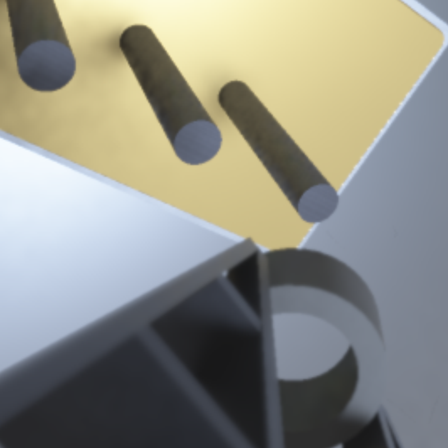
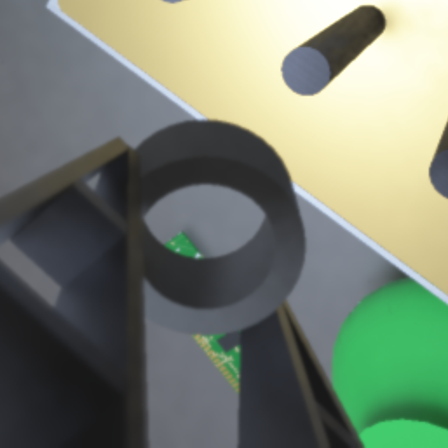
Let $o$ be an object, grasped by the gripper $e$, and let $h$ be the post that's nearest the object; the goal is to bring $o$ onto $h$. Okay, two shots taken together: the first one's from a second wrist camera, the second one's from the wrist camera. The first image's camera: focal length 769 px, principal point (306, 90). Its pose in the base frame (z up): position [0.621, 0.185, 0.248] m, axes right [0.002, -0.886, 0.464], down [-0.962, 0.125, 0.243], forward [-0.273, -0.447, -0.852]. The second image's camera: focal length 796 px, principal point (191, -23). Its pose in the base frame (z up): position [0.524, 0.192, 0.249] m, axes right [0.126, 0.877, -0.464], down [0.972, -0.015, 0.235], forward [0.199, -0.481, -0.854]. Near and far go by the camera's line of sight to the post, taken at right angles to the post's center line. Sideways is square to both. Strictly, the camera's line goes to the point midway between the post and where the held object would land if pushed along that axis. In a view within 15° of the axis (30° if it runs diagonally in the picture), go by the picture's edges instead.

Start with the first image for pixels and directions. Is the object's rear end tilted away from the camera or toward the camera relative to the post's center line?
Toward
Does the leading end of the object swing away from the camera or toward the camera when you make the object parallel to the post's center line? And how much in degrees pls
Toward, 18.8 deg
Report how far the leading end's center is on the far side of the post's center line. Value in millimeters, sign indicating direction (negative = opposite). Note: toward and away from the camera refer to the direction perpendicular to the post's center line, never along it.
-4.3
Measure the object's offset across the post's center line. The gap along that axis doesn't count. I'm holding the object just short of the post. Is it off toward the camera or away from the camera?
It's off toward the camera.
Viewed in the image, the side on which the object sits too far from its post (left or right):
Left
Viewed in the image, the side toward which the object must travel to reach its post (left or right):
Right
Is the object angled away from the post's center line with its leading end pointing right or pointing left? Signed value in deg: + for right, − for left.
15.8
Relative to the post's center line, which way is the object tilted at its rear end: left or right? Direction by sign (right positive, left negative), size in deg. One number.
-15.8
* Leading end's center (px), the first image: (293, 326)
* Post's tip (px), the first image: (198, 142)
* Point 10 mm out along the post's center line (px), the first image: (212, 167)
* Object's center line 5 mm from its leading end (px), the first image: (292, 350)
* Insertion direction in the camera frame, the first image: [-0.38, -0.38, 0.85]
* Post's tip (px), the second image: (305, 71)
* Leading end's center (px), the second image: (204, 202)
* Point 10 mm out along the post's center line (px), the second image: (289, 83)
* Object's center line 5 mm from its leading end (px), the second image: (204, 225)
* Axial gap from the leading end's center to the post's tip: 56.8 mm
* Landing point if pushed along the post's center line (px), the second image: (323, 89)
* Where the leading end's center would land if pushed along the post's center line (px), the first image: (180, 129)
